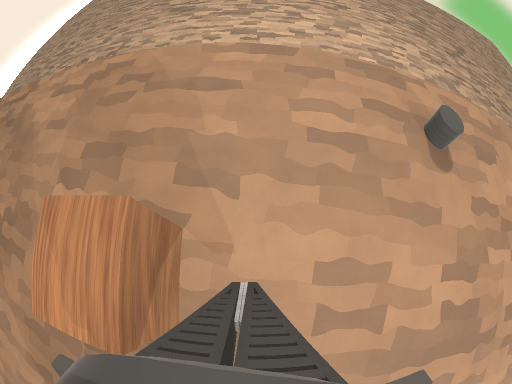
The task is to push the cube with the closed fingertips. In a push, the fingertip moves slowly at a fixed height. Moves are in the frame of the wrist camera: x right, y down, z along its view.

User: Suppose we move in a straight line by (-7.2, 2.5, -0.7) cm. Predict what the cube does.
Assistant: It slides, and turns clockwise by about 50° (seen from above).

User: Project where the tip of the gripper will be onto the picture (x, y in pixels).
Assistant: (124, 317)

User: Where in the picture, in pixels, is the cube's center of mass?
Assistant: (108, 269)
